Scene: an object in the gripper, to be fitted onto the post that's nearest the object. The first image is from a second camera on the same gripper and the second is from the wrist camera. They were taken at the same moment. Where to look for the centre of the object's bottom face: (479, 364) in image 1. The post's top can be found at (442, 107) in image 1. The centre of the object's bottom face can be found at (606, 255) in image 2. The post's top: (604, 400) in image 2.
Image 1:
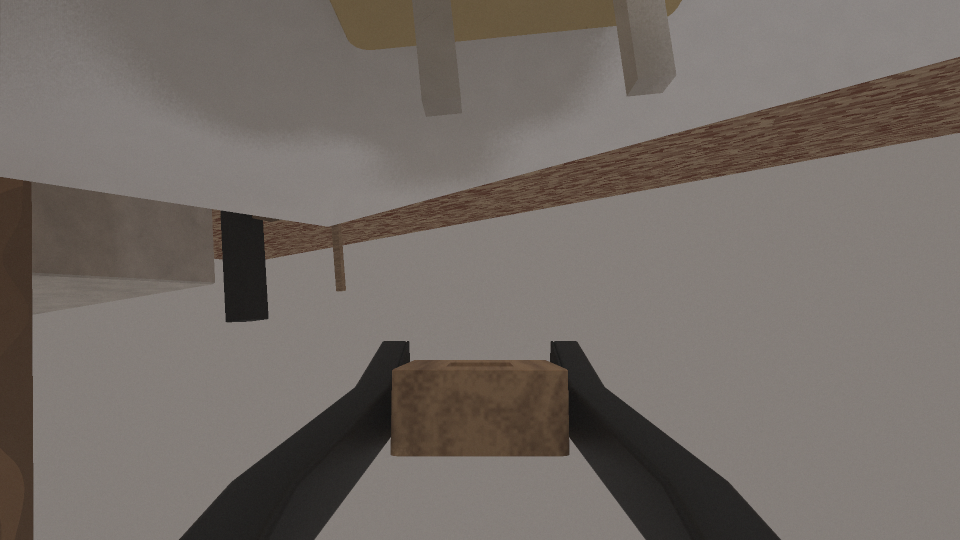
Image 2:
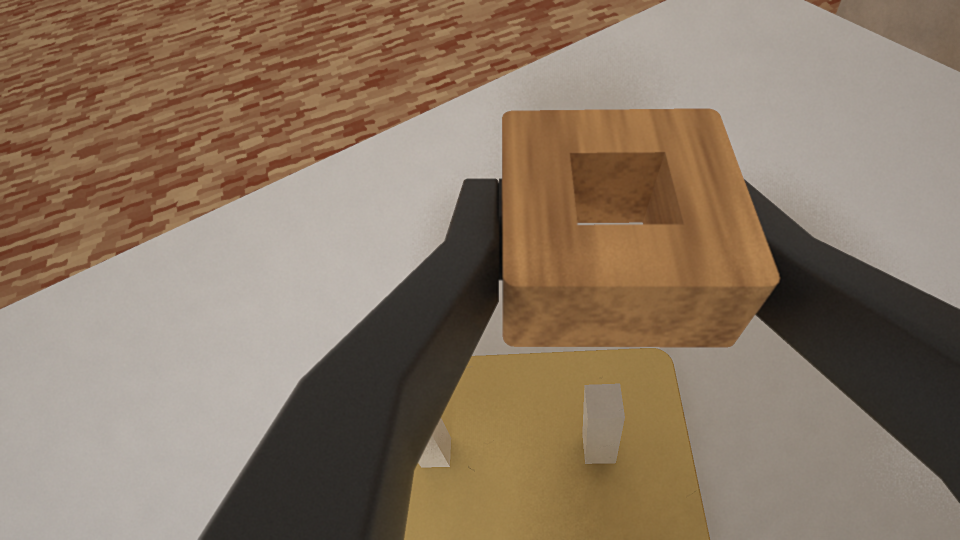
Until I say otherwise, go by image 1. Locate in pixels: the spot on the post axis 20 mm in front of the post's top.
(448, 168)
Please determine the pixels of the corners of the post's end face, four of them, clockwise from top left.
(421, 100), (460, 96), (462, 113), (425, 116)
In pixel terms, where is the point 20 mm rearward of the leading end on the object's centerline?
(479, 434)
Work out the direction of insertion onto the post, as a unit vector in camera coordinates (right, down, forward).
[-0.10, -0.99, 0.11]
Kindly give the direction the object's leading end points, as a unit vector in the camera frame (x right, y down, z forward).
[0.00, -0.99, 0.12]
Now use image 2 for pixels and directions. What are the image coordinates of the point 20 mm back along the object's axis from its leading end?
(622, 190)
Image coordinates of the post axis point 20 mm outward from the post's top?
(607, 374)
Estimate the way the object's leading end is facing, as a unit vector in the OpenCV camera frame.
[0.03, 0.59, 0.81]
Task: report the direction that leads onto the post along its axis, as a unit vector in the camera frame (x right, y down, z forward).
[0.13, 0.59, 0.80]
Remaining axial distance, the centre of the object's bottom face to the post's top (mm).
80.4 mm
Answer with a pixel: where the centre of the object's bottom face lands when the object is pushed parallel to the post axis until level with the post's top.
(594, 403)
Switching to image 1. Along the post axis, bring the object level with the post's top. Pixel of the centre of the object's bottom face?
(453, 104)
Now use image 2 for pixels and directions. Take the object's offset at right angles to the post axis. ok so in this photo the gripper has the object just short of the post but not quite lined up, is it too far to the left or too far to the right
too far to the left
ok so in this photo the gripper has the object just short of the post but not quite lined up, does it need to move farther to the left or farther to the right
farther to the right
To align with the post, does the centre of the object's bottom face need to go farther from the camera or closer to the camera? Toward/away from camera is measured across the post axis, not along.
Farther
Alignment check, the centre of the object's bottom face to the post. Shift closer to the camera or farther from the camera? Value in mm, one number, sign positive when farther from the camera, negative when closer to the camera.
1.6
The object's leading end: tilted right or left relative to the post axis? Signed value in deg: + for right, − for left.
-6
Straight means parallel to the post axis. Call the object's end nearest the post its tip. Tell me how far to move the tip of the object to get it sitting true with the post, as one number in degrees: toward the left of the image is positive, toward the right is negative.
-6°
